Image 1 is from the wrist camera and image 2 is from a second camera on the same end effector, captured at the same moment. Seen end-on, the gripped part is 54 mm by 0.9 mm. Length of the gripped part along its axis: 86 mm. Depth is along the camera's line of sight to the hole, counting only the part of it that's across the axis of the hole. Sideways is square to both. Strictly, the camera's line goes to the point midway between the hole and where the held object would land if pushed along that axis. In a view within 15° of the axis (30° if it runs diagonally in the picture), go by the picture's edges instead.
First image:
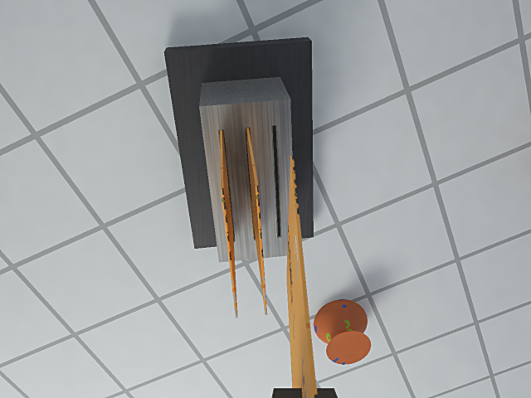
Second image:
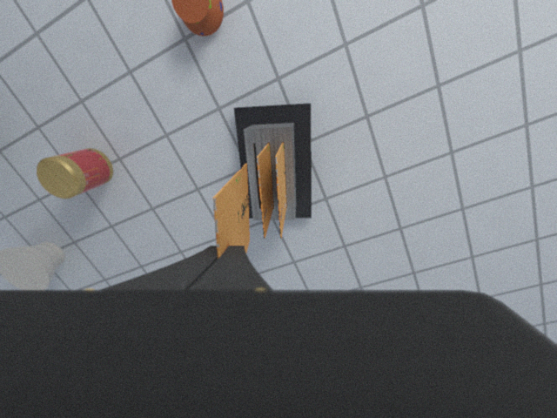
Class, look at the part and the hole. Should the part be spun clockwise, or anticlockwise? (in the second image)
anticlockwise
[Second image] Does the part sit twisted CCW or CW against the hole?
It sits twisted 3° CW.
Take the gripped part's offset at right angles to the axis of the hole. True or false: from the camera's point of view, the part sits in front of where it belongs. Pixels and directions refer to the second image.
False
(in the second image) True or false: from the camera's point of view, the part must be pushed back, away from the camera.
False
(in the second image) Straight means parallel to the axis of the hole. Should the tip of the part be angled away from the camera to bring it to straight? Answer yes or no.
no
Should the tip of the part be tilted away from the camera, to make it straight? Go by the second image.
No
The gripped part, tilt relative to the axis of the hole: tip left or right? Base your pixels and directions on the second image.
Left
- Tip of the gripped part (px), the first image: (289, 222)
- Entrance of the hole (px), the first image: (277, 185)
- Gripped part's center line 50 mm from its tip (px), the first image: (297, 333)
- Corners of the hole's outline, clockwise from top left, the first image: (272, 128), (276, 128), (281, 235), (278, 235)
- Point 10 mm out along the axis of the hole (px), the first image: (279, 195)
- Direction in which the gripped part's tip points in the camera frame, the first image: [0.00, -0.56, 0.83]
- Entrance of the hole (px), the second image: (257, 178)
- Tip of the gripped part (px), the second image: (247, 203)
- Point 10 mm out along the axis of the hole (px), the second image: (255, 181)
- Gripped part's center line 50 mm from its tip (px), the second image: (236, 232)
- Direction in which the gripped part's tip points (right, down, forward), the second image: [0.00, -0.30, 0.95]
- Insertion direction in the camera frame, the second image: [0.09, -0.39, 0.92]
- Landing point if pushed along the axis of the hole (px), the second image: (257, 185)
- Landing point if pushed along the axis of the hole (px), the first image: (276, 172)
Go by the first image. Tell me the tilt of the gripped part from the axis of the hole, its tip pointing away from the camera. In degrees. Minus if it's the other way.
-4
